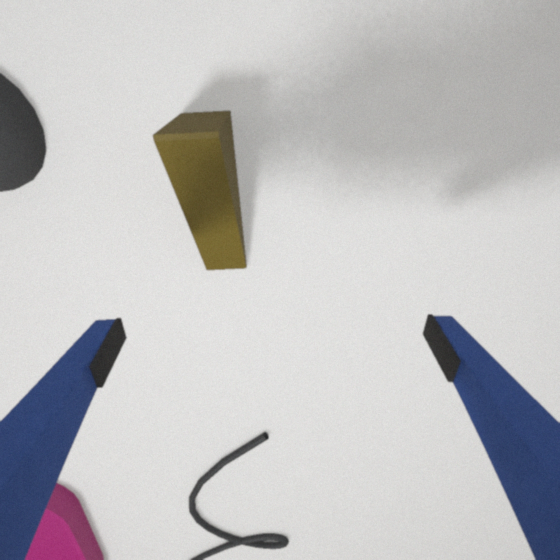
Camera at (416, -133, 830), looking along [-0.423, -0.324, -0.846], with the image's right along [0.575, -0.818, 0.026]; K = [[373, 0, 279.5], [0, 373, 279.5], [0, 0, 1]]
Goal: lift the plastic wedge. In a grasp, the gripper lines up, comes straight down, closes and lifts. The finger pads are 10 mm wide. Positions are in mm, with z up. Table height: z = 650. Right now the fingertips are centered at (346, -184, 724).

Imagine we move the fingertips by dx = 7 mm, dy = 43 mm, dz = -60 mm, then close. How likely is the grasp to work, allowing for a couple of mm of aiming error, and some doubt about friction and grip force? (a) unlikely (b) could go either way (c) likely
c

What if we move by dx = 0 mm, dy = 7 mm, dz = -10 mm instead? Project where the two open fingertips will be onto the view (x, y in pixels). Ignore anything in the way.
(115, 302) and (402, 299)

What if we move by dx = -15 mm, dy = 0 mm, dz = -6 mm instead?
(114, 341) and (391, 338)

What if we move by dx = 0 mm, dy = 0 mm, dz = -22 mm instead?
(141, 293) and (406, 291)

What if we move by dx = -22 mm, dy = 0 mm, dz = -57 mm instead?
(144, 283) and (354, 281)

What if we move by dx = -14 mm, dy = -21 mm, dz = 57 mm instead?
(108, 533) and (515, 523)

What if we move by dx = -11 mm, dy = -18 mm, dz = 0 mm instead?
(156, 365) and (434, 361)

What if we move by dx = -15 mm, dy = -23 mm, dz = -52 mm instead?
(188, 300) and (398, 297)
